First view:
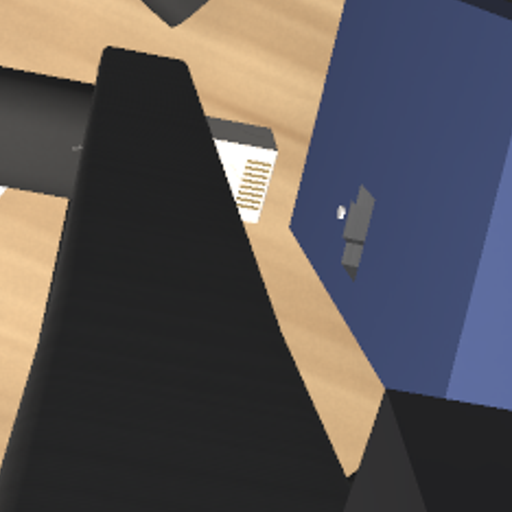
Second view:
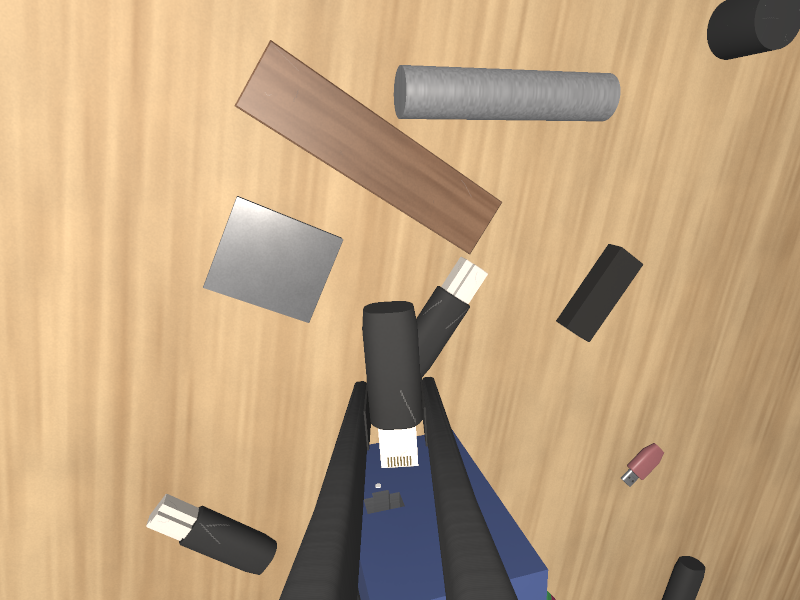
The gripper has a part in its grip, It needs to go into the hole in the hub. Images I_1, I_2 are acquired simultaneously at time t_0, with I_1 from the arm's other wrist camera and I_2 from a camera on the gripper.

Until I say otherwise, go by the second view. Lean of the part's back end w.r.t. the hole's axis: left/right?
Left
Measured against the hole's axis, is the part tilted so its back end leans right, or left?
Left
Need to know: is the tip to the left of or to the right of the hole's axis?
Right
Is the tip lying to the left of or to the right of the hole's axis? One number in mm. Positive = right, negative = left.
6
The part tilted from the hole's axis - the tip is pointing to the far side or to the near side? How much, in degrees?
0°
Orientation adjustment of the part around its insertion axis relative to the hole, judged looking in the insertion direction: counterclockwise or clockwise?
counterclockwise
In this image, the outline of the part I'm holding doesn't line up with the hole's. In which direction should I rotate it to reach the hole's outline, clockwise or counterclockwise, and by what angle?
Counterclockwise, 14°.
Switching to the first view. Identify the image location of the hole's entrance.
(357, 232)
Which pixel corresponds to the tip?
(265, 175)
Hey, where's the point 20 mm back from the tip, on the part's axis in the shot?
(128, 149)
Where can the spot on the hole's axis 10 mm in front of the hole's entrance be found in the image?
(291, 217)
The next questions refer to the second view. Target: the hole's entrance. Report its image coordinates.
(383, 502)
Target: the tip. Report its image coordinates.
(399, 461)
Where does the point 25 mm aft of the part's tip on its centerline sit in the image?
(394, 390)
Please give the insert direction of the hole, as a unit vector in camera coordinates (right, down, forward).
[0.04, 0.96, 0.28]
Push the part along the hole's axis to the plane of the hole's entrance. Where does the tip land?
(401, 502)
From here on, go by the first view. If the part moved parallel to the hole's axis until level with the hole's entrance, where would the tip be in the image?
(369, 198)
